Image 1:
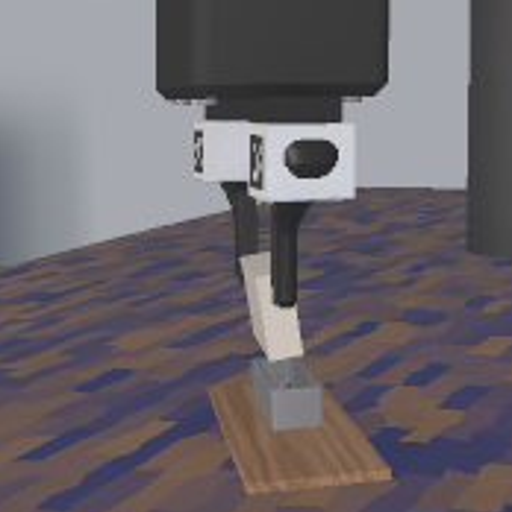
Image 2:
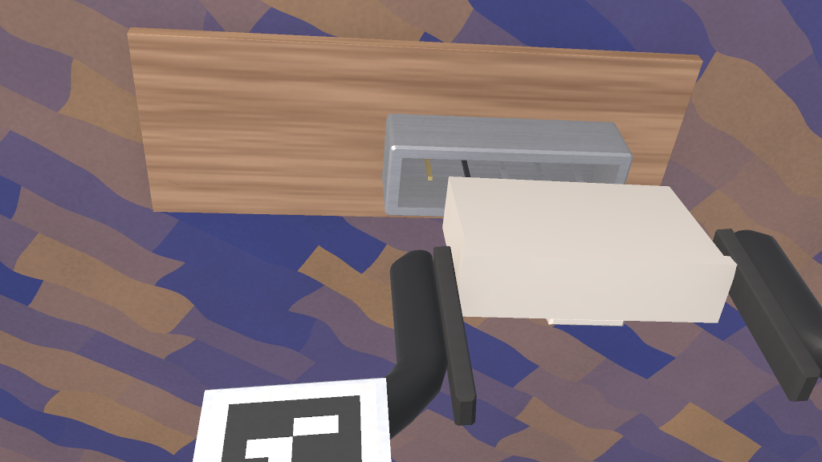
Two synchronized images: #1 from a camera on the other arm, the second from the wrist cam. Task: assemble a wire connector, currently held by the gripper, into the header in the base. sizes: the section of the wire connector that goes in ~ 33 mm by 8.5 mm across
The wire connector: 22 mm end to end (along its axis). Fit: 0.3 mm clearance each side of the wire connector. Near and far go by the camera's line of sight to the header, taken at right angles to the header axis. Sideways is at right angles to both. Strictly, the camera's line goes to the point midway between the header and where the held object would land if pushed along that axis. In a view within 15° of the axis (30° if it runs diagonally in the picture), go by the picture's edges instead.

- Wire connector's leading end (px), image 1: [277, 344]
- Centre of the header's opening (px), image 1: [284, 372]
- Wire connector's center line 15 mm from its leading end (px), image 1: [268, 289]
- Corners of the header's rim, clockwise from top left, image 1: [258, 359], [291, 356], [314, 386], [277, 389]
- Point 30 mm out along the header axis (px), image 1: [281, 256]
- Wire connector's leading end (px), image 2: [555, 206]
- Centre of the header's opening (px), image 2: [507, 186]
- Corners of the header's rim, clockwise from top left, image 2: [402, 157], [620, 164], [605, 212], [397, 207]
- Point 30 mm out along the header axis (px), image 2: [549, 324]
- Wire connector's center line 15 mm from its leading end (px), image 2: [581, 260]
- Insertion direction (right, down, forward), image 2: [-0.07, -0.62, 0.78]
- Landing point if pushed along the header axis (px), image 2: [546, 183]
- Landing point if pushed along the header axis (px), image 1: [278, 367]
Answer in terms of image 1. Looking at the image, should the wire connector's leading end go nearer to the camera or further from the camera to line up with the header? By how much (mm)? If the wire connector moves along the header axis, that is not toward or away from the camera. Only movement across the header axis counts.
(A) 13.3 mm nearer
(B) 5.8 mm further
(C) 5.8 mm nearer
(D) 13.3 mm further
C
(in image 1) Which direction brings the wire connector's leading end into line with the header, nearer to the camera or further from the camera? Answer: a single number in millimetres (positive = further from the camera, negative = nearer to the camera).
-5.8
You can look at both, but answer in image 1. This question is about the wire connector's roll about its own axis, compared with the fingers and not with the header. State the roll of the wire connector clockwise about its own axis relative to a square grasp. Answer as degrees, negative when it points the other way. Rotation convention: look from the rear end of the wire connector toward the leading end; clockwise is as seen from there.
7
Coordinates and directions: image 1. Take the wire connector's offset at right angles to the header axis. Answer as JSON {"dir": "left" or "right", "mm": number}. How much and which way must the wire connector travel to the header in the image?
{"dir": "right", "mm": 1.7}
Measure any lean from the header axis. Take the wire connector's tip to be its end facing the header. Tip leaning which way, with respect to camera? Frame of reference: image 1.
Away from the camera.
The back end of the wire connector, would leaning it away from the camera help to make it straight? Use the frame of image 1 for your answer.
Yes
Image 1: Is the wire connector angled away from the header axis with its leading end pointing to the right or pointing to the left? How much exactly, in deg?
7° right
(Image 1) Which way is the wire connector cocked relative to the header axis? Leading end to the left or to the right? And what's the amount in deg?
7° right
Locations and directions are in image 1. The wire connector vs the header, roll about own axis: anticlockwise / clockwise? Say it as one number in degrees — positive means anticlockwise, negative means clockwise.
-1
